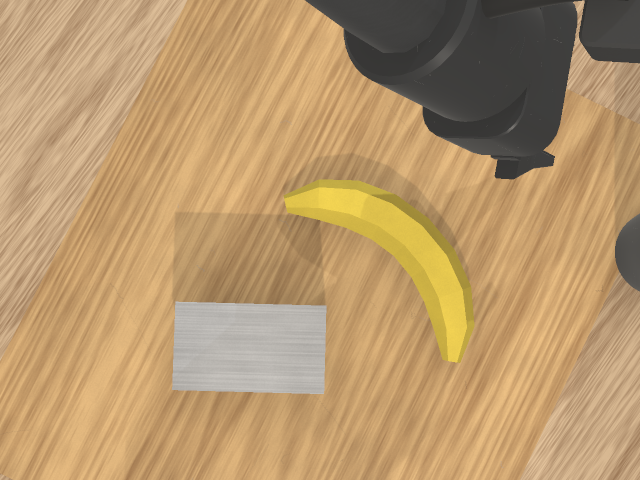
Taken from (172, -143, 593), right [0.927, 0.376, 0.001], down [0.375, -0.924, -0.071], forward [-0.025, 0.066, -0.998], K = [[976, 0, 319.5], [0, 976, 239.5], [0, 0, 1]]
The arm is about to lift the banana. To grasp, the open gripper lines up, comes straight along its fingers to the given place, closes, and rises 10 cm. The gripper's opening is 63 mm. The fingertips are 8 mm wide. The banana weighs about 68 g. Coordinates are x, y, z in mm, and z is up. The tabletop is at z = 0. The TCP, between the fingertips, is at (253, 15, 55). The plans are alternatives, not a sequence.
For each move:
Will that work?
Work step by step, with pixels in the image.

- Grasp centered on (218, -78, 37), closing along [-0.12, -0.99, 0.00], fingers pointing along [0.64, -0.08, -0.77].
Open fingertips: (409, 282) and (461, 186)
Their height above the table: 37 mm
Way in: clear.
Between the pads: nothing. They close 10 mm short of it.
Answer: No

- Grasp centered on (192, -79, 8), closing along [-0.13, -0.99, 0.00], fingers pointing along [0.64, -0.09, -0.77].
Open fingertips: (363, 268) and (415, 177)
Their height above the table: 8 mm
Way in: clear.
The fingers overlap it by 26 mm from their tips.
Width at the pads: 30 mm
Once gripped, the pads press on it head-on.
Weight: about 68 g
Center of mass: (400, 247)
The pads can hold that.
Answer: Yes

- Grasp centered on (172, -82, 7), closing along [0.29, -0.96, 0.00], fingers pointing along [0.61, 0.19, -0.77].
Open fingertips: (351, 267) and (360, 163)
Their height above the table: 7 mm
Way in: clear.
The fingers overlap it by 23 mm from their tips.
Width at the pads: 30 mm
Once gripped, the pads press on it about 10° from head-on.
Weight: about 68 g
Center of mass: (400, 247)
The pads can hold that.
Answer: Yes

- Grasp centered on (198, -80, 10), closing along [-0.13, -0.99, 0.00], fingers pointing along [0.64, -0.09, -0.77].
Open fingertips: (372, 274) and (424, 183)
Their height above the table: 10 mm
Way in: clear.
The fingers overlap it by 24 mm from their tips.
Width at the pads: 31 mm
Once gripped, the pads press on it about 10° from head-on.
Weight: about 68 g
Center of mass: (400, 247)
The pads can hold that.
Answer: Yes

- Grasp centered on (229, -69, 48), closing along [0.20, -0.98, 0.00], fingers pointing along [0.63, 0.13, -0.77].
Open fingertips: (451, 280) and (471, 170)
Their height above the table: 48 mm
Way in: clear.
Between the pads: nothing. They close 29 mm to the side of it.
Answer: No
